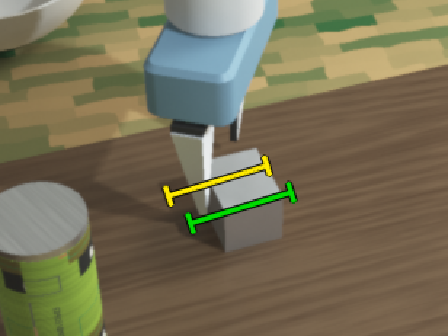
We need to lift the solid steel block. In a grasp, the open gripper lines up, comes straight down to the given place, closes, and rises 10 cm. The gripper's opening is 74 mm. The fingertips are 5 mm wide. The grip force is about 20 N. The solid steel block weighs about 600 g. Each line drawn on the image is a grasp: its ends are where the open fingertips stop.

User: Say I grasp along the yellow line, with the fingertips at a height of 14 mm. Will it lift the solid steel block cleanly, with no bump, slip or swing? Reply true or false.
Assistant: false
